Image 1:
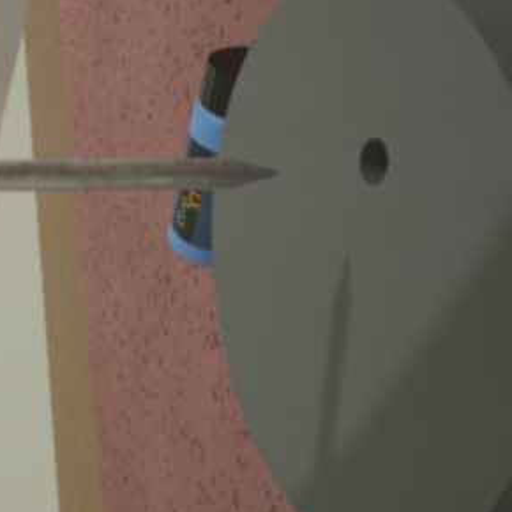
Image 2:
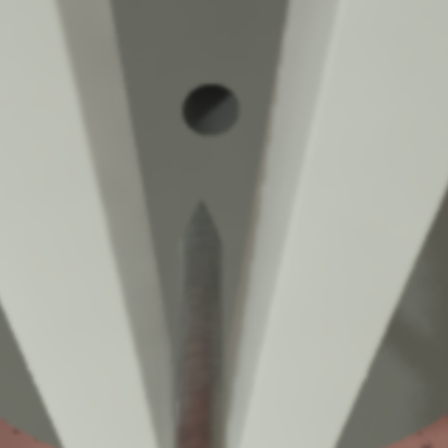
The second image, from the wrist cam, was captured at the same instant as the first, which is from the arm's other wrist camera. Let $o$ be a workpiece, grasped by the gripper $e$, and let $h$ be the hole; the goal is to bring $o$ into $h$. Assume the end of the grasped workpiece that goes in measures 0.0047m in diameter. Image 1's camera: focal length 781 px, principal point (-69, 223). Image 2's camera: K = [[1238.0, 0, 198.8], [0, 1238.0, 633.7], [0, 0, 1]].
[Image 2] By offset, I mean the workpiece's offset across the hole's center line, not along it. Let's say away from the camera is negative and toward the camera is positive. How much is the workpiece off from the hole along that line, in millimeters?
-3.9 mm
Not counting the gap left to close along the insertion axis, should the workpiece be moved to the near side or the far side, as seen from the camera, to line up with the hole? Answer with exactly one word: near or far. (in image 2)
near
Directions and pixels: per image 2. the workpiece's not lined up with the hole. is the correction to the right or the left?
to the right
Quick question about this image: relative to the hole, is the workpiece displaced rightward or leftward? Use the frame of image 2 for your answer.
It's displaced leftward.
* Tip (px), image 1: (277, 172)
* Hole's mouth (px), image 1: (373, 162)
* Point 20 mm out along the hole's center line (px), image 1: (232, 165)
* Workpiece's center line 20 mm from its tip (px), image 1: (139, 174)
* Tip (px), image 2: (201, 203)
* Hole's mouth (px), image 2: (210, 110)
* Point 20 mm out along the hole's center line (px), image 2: (217, 220)
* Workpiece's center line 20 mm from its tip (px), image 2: (200, 326)
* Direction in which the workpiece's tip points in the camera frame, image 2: [0.00, -0.84, 0.54]
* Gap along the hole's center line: 11.7 mm
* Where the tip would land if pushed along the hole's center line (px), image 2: (198, 140)
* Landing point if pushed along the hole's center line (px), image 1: (357, 171)
